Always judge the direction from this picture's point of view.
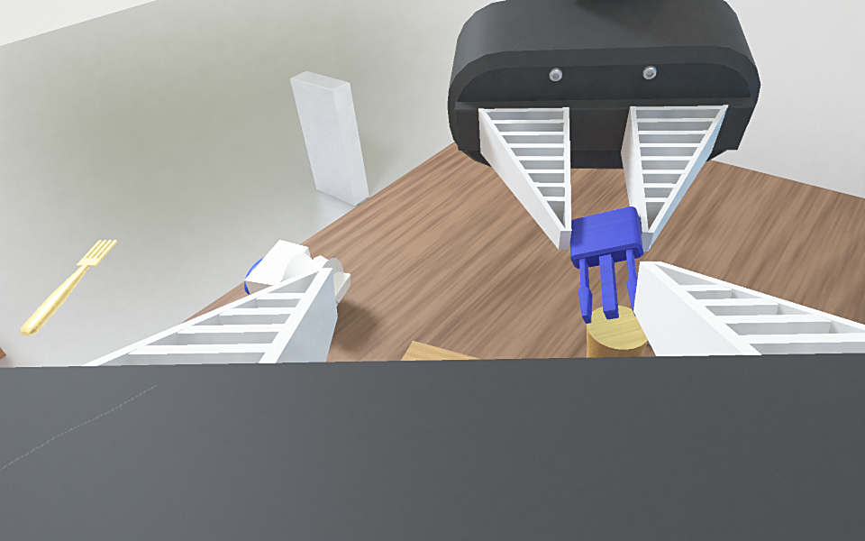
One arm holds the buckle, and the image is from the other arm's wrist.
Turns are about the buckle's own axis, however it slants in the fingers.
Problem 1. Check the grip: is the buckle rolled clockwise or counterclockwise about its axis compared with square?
counterclockwise

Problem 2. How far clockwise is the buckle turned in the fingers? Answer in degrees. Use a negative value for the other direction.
-21
